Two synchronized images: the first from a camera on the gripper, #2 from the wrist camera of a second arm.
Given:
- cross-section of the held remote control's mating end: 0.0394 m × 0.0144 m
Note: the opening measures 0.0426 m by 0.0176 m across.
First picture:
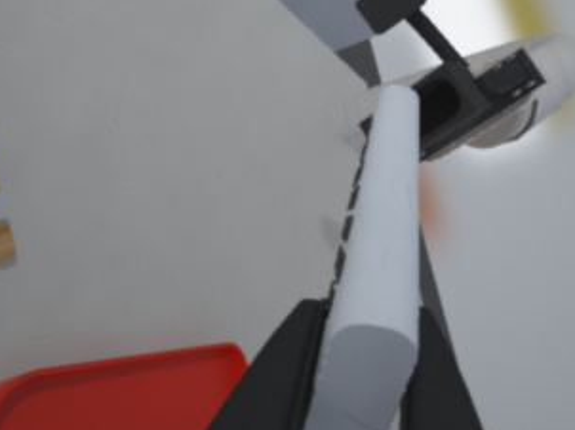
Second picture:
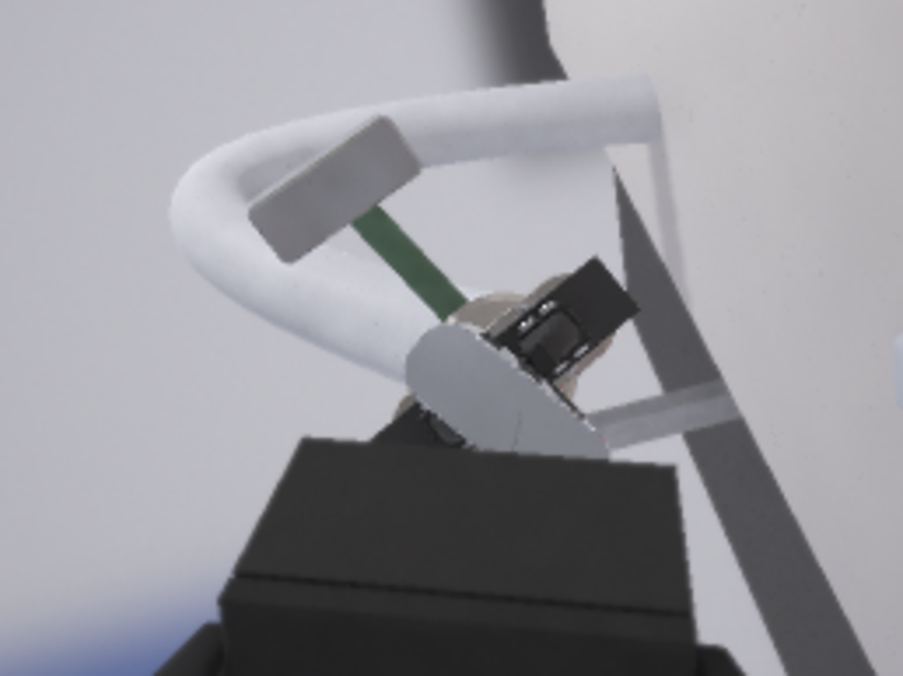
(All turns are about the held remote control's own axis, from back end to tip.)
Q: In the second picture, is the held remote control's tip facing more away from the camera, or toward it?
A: toward
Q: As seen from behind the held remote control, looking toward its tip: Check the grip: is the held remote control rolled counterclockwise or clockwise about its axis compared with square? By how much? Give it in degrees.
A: 12.5 deg clockwise
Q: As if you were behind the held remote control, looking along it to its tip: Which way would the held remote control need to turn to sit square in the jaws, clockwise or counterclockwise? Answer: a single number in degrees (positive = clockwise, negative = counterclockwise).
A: -12.5
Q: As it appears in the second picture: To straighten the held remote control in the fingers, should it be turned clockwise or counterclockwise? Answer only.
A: clockwise
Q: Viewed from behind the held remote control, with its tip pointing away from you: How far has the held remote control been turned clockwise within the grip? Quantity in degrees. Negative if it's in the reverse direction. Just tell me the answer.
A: 12.5
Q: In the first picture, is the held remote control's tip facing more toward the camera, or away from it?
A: away
